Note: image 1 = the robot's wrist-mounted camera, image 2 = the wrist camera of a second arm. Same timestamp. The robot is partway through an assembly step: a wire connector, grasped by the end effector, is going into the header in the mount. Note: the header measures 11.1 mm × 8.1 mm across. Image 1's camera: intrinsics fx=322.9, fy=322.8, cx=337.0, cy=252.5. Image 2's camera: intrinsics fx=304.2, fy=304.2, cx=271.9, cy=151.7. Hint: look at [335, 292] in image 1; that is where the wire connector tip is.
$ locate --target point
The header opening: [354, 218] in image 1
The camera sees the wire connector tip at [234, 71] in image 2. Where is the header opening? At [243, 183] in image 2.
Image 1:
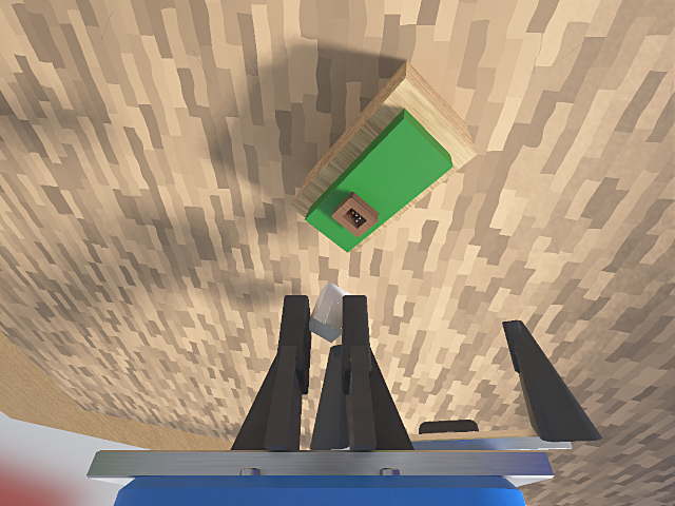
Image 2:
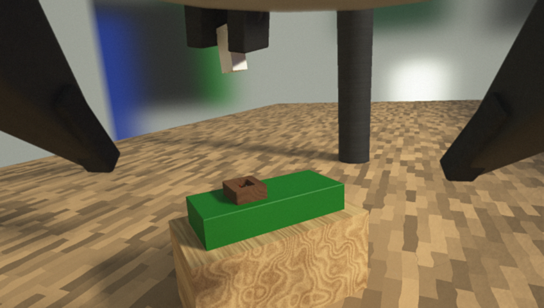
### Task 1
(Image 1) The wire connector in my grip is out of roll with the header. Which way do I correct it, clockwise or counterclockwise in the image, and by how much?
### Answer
Clockwise, by 9.1°.
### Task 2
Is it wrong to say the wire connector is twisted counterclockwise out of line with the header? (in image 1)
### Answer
No
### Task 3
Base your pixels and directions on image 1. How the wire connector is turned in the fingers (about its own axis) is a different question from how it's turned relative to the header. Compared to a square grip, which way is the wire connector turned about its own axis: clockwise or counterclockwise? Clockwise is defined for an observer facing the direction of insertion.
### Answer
clockwise
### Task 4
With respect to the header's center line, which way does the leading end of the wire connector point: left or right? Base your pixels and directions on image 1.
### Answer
right
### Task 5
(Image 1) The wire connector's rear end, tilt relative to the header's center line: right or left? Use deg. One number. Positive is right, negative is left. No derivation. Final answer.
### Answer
-3.8
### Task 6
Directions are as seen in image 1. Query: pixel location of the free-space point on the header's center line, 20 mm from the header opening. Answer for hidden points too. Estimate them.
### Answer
[349, 240]
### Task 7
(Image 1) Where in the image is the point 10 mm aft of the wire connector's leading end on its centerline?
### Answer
[329, 310]
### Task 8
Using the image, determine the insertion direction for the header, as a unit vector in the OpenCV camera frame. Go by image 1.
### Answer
[0.18, -0.63, 0.76]
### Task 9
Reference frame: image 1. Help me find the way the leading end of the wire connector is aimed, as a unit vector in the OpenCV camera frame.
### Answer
[0.24, -0.63, 0.74]
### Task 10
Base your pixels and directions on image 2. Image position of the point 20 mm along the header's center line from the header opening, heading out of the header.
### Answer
[240, 144]
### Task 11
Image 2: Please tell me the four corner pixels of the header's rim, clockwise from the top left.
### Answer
[232, 181], [246, 178], [255, 184], [240, 187]
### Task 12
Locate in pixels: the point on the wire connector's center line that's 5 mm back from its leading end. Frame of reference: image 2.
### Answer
[232, 60]
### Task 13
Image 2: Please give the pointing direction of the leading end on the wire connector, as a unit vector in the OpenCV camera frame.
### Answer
[0.12, 0.97, 0.22]
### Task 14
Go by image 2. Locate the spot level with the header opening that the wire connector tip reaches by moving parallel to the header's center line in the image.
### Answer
[243, 183]
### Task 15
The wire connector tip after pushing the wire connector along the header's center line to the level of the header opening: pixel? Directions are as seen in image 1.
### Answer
[354, 218]
